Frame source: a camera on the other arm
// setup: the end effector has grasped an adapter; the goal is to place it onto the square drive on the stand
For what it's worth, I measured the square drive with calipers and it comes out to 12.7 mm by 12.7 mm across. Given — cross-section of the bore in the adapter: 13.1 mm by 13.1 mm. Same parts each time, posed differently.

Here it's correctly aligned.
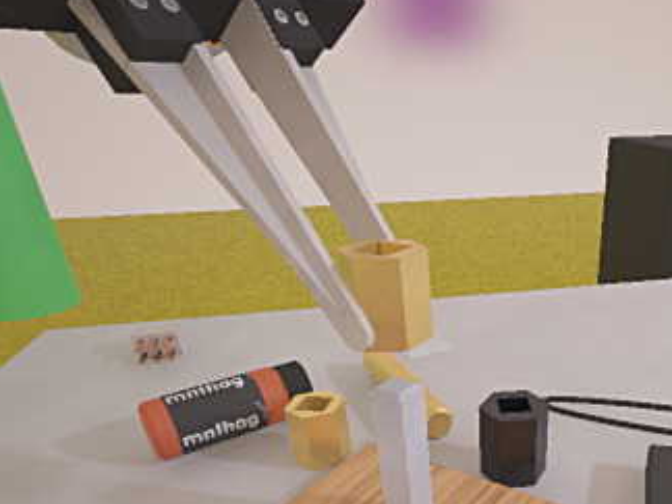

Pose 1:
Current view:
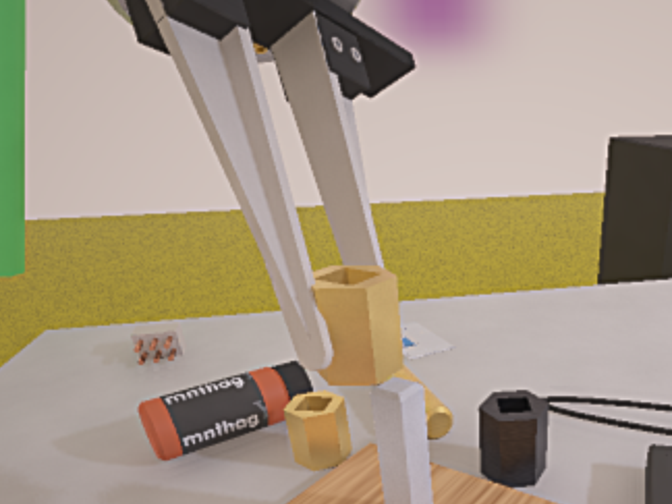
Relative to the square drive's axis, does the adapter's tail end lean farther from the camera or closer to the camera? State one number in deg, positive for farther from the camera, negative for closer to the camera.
0

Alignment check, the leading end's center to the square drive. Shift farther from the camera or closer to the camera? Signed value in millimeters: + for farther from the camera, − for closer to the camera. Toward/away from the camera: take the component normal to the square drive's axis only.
11.3

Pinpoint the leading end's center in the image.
(359, 369)

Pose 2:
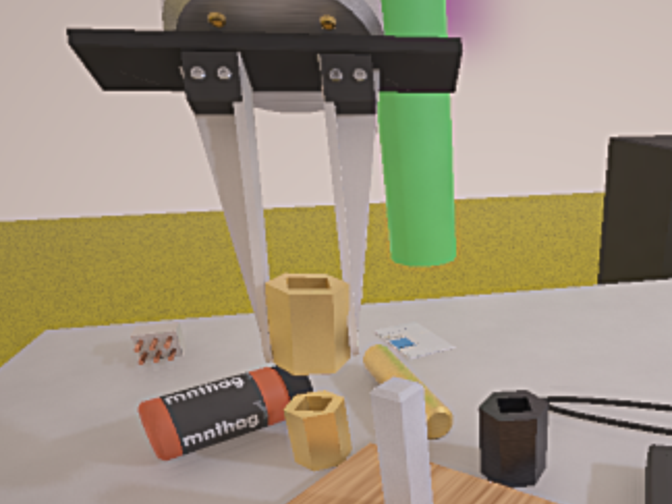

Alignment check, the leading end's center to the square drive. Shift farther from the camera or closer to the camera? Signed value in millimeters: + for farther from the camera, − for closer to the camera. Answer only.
-23.2

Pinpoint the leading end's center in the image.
(311, 361)

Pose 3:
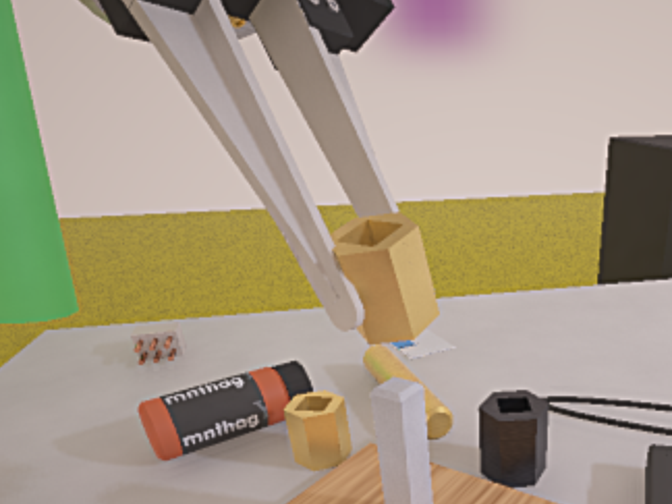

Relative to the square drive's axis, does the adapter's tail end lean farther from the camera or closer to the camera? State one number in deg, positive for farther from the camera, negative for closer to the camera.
-11

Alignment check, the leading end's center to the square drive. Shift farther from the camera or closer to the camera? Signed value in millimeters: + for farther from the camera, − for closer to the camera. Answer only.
6.4

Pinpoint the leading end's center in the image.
(396, 321)

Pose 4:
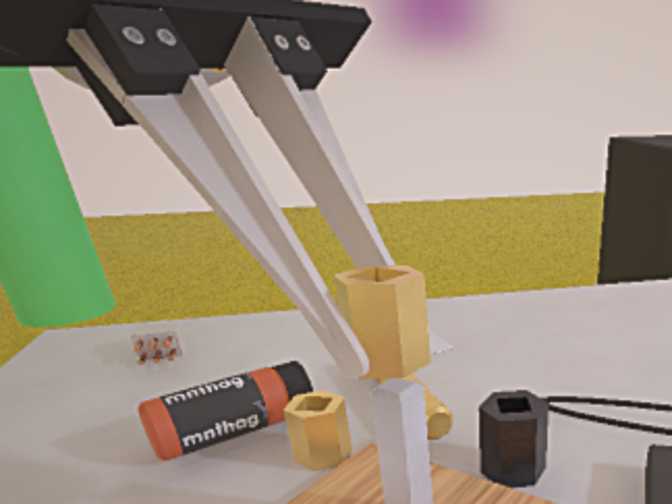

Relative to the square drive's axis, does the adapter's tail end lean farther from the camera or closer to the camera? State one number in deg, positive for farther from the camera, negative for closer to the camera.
3

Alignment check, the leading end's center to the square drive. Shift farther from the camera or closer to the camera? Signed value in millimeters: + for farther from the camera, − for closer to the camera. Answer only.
5.4

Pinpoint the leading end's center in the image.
(388, 364)

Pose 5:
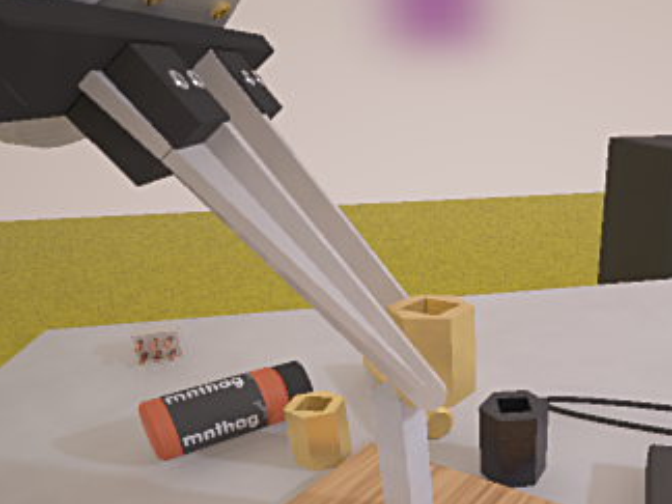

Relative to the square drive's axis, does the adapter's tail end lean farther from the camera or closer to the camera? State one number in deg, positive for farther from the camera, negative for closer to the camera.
2

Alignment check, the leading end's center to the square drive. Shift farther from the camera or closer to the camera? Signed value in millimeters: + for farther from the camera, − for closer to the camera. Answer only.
8.1

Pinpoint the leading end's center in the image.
(434, 391)

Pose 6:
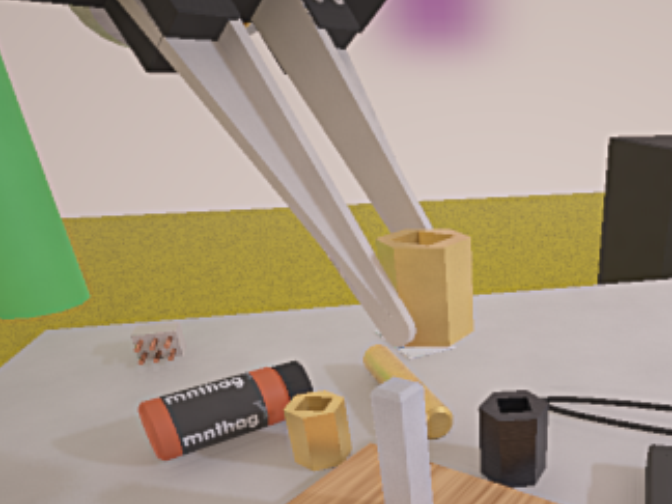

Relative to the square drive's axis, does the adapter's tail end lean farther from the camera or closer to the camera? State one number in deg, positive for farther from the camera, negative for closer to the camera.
0

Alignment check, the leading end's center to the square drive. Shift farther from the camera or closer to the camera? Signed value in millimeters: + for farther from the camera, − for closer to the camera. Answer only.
8.6

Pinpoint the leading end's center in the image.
(429, 332)

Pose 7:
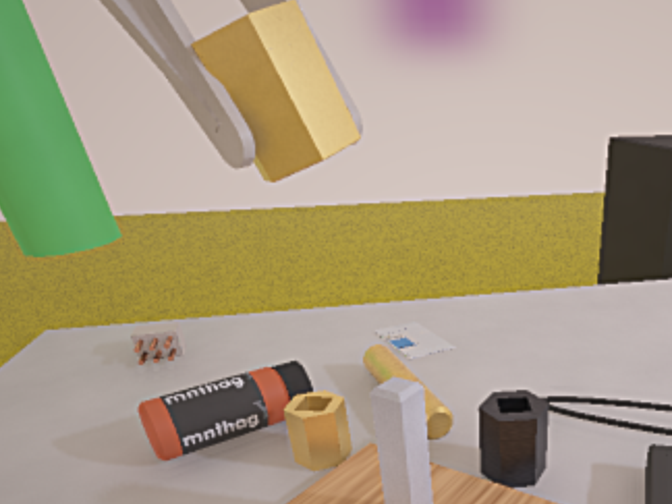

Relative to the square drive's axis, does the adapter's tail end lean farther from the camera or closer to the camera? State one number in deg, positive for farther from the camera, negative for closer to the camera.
0

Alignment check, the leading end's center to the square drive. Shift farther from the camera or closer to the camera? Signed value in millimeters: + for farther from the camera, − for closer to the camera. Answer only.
18.5

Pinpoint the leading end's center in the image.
(312, 160)
